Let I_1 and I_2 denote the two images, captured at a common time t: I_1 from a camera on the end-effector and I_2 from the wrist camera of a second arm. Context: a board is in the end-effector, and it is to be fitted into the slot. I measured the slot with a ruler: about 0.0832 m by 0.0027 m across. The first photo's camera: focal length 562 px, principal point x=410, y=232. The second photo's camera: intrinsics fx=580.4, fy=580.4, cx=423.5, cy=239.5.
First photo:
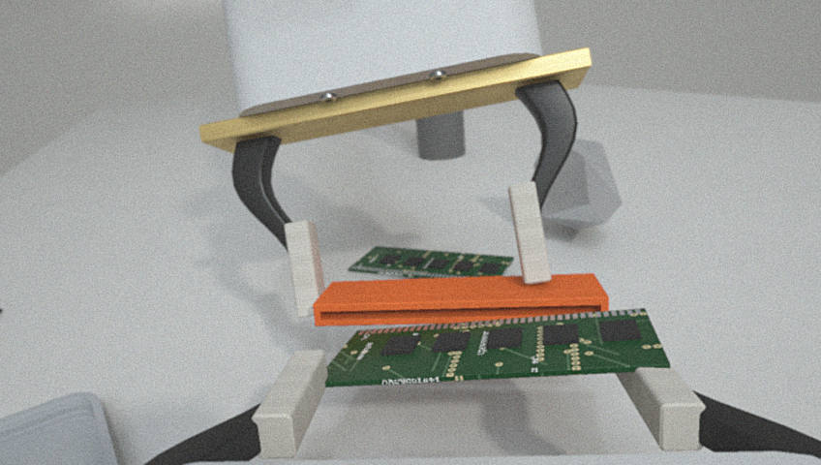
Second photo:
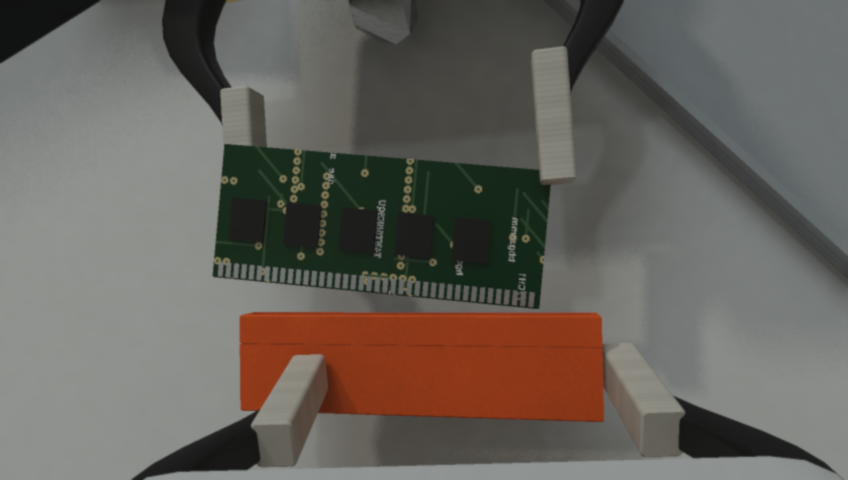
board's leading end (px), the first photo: x=491, y=322
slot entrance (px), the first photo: x=455, y=312
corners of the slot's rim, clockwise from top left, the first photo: x=322, y=311, x=597, y=304, x=597, y=313, x=323, y=319
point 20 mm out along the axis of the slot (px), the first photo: x=452, y=339
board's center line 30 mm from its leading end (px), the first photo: x=479, y=369
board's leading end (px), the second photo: x=373, y=292
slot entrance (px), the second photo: x=413, y=313
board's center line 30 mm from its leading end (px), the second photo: x=384, y=172
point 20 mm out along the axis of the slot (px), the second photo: x=412, y=231
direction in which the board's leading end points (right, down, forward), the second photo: [-0.09, 1.00, 0.00]
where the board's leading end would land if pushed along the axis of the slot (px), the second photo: x=373, y=313
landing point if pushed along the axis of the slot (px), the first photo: x=491, y=315
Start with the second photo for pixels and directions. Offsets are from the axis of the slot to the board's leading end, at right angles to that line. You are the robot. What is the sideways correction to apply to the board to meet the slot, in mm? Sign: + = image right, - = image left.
+9.9 mm
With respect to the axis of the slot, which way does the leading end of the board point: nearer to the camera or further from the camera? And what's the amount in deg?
further, 2°
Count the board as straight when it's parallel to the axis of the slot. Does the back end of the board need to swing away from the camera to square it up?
Yes
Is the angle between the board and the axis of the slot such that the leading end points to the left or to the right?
left
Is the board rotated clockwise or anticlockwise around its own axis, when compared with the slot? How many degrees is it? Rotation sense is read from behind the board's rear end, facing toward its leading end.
anticlockwise, 6°
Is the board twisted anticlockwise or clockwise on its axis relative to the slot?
anticlockwise
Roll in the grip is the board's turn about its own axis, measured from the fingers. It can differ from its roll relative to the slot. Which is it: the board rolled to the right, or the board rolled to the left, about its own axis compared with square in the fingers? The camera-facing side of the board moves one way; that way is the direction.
right
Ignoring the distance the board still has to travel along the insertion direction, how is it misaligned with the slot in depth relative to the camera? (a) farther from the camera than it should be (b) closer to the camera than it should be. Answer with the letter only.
a
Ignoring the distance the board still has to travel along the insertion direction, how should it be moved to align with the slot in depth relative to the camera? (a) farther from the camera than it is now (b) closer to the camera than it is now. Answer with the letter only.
b
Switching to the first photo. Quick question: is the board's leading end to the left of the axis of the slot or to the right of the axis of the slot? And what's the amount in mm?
right, 10.5 mm
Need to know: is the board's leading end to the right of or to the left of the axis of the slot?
right
